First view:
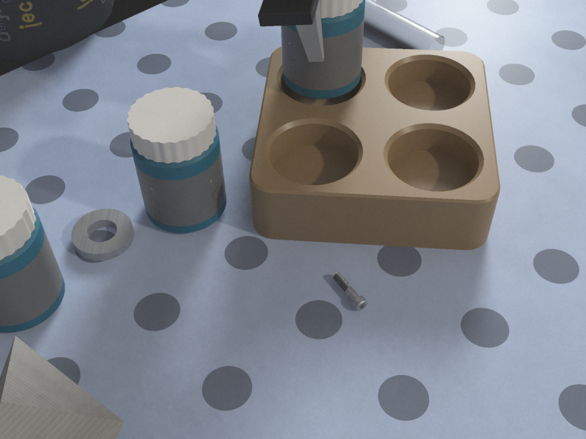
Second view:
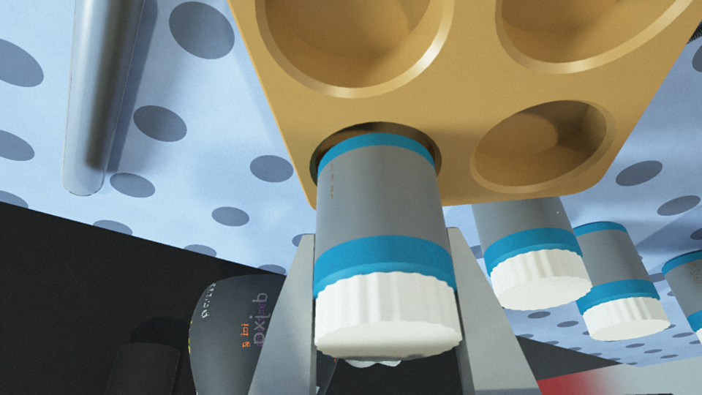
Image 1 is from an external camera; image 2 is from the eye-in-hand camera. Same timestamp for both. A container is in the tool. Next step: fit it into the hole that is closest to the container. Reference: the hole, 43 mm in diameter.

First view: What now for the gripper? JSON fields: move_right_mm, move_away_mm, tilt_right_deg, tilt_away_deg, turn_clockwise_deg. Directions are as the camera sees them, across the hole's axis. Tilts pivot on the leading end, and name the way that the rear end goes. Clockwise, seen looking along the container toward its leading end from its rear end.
{"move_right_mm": -0.2, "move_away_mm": 0.1, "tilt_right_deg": 0, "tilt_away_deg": 0, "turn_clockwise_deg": 0}
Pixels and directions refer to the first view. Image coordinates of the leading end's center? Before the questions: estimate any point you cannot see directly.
[321, 76]
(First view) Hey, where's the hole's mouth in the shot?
[321, 77]
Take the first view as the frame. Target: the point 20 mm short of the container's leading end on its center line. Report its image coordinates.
[322, 44]
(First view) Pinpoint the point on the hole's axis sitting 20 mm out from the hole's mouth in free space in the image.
[321, 45]
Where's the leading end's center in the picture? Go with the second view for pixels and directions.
[375, 169]
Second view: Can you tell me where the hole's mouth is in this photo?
[375, 170]
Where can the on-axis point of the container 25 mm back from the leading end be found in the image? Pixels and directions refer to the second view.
[379, 230]
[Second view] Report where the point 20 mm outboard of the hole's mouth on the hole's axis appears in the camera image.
[378, 217]
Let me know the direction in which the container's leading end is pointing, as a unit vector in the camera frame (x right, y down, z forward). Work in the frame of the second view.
[-0.02, -0.81, 0.58]
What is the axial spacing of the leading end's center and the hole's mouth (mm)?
0
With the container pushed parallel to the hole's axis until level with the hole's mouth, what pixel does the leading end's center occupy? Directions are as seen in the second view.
[375, 169]
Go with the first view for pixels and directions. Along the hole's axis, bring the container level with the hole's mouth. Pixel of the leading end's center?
[321, 77]
